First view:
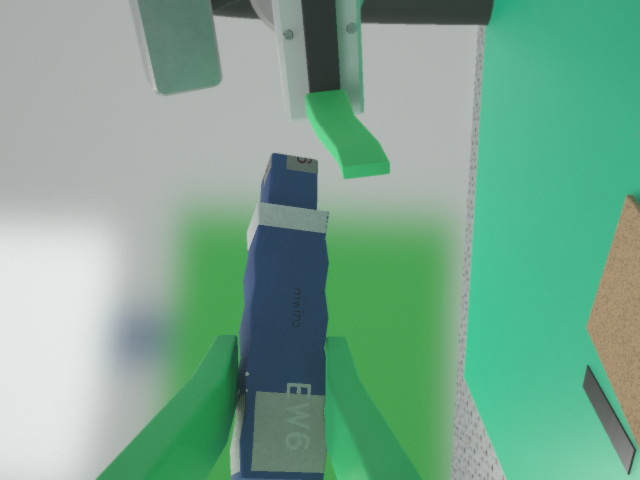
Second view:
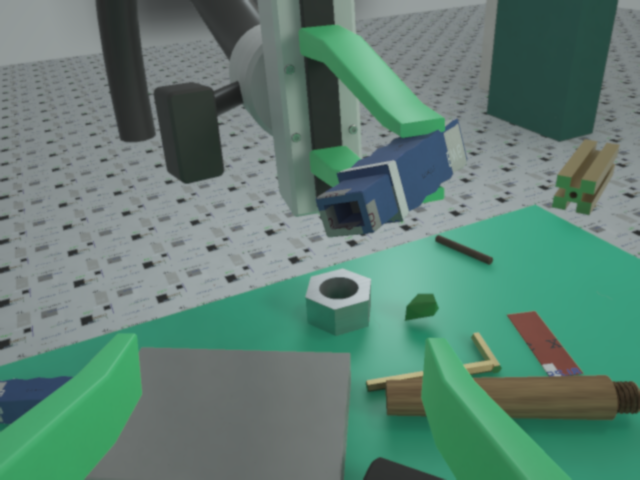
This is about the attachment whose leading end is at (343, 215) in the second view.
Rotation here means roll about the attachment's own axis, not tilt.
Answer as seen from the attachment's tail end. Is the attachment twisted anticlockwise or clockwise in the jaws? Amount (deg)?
15° clockwise

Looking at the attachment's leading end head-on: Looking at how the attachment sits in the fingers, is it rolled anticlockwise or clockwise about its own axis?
anticlockwise

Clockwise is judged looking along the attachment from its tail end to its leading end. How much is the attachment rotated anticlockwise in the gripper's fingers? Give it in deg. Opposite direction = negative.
-15
